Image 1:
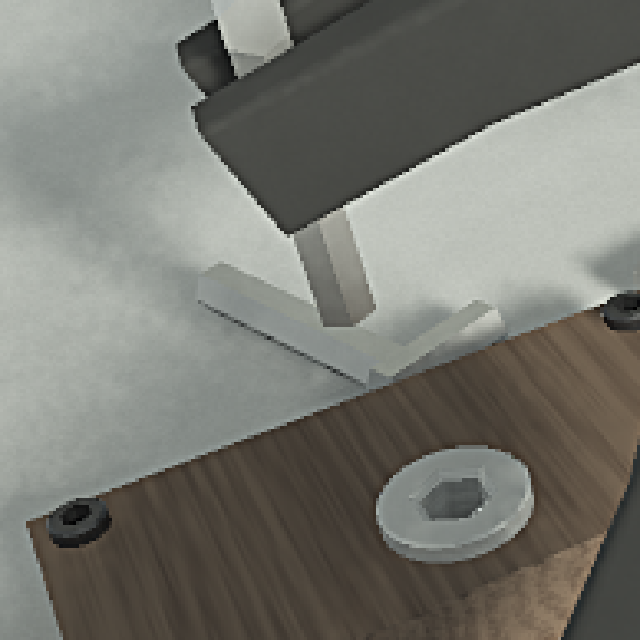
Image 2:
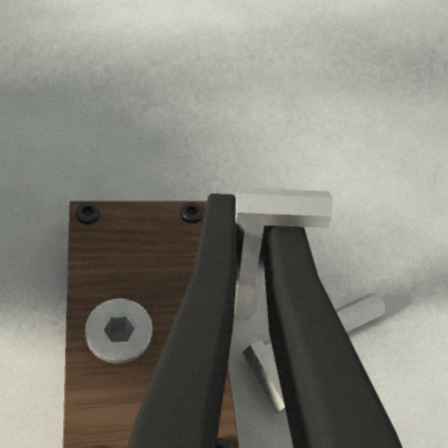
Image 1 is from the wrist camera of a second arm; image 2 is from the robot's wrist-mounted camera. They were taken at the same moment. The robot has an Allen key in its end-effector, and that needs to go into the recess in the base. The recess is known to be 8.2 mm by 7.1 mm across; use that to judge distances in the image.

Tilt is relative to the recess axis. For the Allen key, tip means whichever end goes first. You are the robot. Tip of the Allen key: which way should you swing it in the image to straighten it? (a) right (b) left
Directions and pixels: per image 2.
b

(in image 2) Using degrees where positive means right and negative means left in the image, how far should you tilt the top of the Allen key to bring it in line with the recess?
7.7°

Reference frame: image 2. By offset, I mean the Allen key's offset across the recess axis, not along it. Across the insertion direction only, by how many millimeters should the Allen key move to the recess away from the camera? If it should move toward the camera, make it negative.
-10.0 mm

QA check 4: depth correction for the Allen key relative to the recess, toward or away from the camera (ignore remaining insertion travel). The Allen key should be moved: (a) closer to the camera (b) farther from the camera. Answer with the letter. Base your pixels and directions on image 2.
a

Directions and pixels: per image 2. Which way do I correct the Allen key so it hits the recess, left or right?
left

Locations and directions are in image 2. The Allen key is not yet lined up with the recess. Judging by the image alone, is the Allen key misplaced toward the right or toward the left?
Toward the right

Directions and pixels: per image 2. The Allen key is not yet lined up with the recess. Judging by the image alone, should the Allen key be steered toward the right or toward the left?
Toward the left

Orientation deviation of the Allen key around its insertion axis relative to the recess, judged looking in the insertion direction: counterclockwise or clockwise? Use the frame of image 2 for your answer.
clockwise

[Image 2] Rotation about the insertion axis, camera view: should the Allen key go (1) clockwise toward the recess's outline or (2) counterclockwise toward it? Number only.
2
